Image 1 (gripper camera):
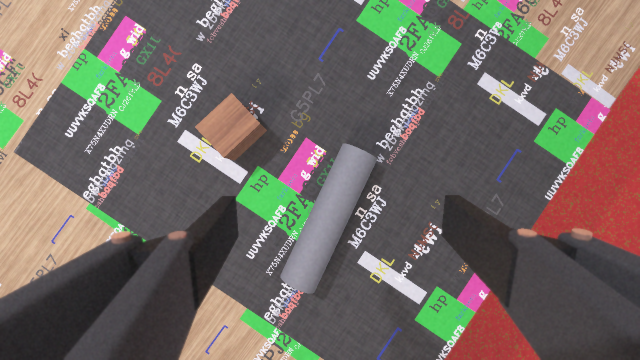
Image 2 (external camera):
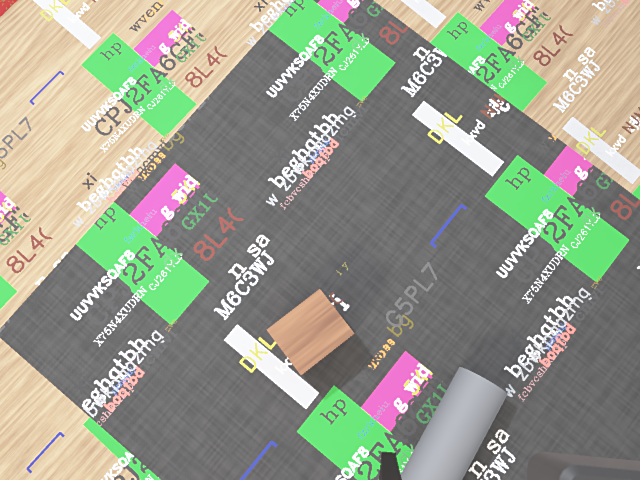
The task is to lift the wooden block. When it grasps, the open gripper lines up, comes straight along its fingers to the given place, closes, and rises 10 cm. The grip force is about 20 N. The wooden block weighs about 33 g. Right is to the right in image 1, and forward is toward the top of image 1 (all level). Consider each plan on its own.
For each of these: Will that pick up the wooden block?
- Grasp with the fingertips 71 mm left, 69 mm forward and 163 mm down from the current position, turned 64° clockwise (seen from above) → Yes
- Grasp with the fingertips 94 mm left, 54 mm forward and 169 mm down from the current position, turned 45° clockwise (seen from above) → Yes
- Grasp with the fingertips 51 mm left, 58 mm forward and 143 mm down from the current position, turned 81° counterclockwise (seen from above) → No
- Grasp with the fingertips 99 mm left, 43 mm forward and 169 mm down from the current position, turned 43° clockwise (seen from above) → Yes
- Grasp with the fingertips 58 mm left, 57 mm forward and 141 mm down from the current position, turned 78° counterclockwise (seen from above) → No
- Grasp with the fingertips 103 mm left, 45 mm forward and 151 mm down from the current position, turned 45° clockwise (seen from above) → Yes
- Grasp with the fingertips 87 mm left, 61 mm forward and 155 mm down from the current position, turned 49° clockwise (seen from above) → Yes
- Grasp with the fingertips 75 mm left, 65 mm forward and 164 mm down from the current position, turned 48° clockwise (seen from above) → Yes
